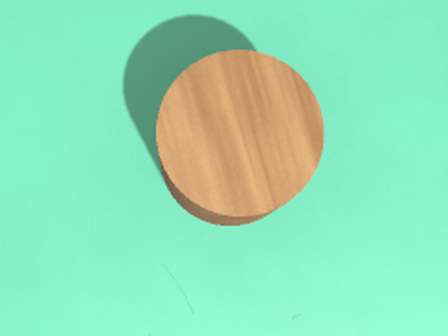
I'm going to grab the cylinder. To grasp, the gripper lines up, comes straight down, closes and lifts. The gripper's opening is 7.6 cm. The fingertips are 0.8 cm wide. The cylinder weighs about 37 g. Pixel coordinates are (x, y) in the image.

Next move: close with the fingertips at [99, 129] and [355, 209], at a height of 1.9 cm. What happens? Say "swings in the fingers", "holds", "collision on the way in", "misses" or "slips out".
holds
